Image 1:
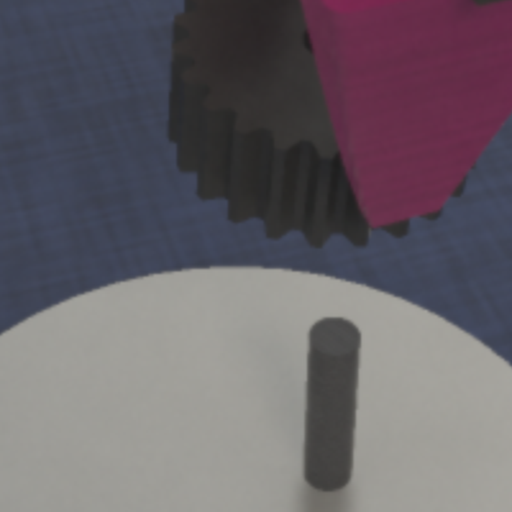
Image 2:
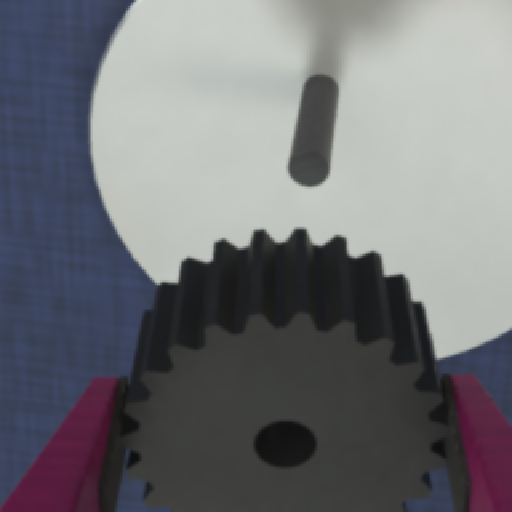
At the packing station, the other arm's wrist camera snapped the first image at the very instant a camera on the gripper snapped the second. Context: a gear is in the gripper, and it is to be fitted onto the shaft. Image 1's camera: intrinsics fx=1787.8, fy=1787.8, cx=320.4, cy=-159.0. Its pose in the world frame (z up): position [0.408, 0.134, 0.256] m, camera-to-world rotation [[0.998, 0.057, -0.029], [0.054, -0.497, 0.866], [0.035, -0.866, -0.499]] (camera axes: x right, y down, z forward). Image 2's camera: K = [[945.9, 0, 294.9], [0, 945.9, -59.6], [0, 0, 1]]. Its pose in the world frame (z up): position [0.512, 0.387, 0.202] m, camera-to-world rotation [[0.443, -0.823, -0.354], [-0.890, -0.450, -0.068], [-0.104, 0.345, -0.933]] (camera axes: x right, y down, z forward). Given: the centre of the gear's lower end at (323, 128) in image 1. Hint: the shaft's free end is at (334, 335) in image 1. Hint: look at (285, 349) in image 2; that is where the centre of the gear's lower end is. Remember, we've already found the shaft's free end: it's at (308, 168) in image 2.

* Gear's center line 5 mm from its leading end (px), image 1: (326, 104)
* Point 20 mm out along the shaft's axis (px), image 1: (339, 245)
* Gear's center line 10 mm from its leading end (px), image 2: (285, 398)
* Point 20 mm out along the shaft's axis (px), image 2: (298, 230)
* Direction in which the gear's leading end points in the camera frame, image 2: [-0.01, -0.35, 0.94]
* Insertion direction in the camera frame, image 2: [0.10, -0.35, 0.93]
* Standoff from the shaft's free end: 45 mm
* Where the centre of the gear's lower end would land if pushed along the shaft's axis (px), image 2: (310, 185)
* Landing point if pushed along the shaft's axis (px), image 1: (313, 343)
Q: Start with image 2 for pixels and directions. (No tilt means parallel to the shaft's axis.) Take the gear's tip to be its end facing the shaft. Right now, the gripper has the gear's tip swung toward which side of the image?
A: Left
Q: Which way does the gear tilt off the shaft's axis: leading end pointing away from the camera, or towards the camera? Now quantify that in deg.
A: 1 degree away
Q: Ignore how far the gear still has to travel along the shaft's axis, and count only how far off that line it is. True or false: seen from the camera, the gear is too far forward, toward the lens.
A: False
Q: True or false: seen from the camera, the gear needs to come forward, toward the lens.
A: True
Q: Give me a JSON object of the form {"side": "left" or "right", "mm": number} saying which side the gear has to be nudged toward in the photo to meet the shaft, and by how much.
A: {"side": "left", "mm": 1}
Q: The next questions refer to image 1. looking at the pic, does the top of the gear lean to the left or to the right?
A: right
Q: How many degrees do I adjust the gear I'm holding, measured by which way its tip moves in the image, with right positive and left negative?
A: 3°
